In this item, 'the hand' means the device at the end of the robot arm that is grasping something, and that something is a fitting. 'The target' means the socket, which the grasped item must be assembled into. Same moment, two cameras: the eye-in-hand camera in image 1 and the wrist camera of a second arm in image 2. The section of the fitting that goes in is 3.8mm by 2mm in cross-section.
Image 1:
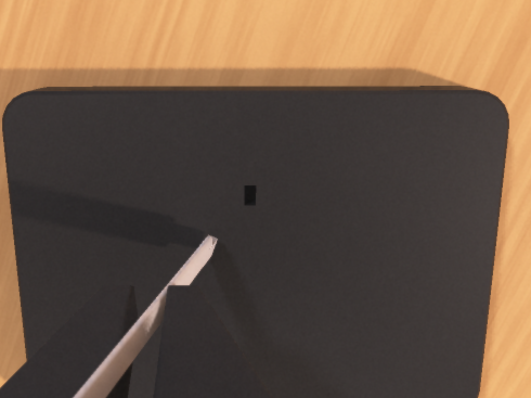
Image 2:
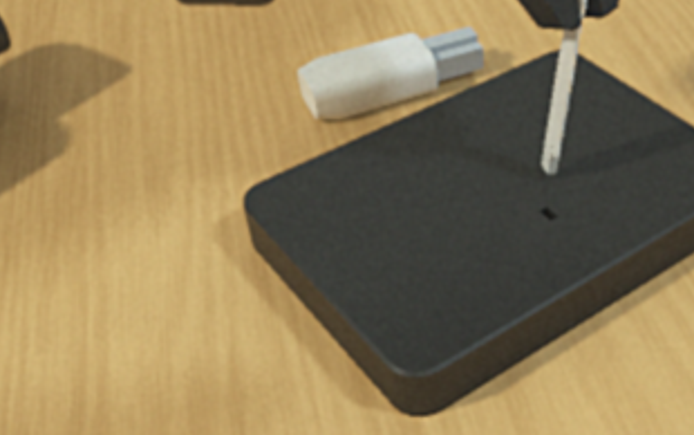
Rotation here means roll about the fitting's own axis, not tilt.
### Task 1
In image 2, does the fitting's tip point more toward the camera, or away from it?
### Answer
away

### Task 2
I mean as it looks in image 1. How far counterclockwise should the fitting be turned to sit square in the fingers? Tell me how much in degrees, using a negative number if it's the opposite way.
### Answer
+20.3

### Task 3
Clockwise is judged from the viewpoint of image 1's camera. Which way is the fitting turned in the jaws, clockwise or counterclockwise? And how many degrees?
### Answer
clockwise, 20.3 degrees

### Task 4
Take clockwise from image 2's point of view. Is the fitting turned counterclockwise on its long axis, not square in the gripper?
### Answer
no

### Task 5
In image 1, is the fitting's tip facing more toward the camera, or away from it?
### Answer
away

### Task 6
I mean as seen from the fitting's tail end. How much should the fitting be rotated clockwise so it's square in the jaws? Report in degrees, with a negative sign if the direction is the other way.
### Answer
-20.3
